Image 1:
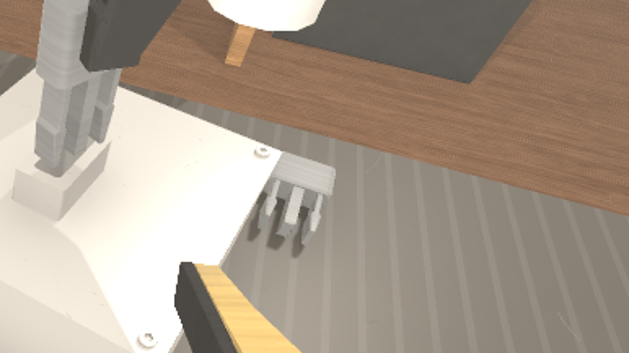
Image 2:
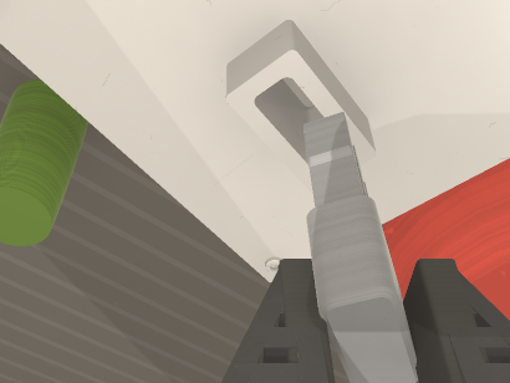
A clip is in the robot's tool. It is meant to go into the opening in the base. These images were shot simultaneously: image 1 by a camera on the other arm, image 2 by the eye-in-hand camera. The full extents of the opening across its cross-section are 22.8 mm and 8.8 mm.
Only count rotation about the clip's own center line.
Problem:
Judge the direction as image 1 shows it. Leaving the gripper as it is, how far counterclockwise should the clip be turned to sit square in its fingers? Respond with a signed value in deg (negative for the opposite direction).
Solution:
-22
